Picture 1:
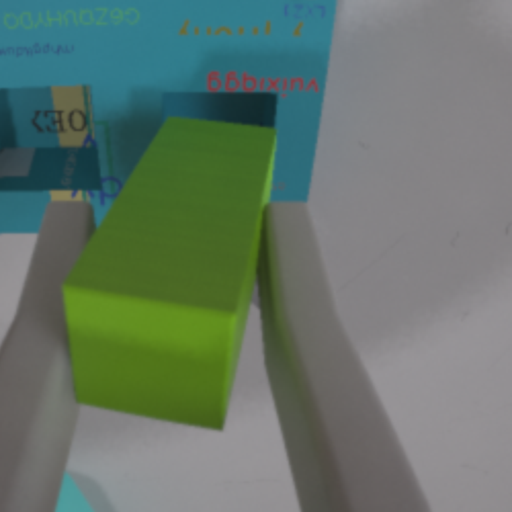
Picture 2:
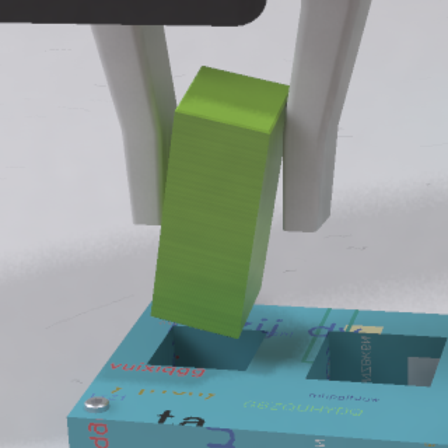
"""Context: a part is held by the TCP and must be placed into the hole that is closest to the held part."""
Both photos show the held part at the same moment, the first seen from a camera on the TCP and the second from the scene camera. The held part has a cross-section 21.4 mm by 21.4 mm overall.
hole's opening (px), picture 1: (218, 139)
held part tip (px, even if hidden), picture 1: (219, 170)
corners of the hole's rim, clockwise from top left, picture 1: (161, 92), (278, 92), (269, 181), (164, 182)
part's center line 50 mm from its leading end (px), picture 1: (159, 331)
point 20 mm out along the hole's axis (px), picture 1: (223, 200)
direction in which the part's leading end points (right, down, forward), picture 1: [0.20, -0.51, 0.84]
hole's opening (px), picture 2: (208, 347)
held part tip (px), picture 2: (206, 303)
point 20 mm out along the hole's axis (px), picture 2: (204, 270)
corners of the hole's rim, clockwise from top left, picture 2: (173, 325), (268, 330), (245, 371), (146, 364)
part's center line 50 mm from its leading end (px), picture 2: (231, 124)
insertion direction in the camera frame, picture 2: [0.07, 0.92, 0.38]
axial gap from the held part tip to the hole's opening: 12 mm
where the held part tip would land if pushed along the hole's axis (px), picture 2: (208, 349)
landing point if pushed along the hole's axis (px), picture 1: (217, 135)
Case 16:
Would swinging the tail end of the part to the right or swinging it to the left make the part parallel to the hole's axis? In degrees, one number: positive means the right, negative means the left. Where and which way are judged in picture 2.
-9
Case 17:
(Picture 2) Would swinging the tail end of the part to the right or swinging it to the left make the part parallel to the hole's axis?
left
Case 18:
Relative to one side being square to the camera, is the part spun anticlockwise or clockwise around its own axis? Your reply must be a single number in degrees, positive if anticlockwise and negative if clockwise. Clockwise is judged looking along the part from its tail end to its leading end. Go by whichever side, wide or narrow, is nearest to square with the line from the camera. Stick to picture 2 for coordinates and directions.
-11
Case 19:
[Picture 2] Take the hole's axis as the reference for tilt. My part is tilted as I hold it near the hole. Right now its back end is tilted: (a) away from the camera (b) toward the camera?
b
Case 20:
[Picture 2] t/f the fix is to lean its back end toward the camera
false
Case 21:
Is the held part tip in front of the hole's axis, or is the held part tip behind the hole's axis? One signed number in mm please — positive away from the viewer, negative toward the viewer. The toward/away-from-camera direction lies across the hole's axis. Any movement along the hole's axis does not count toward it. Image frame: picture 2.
-1
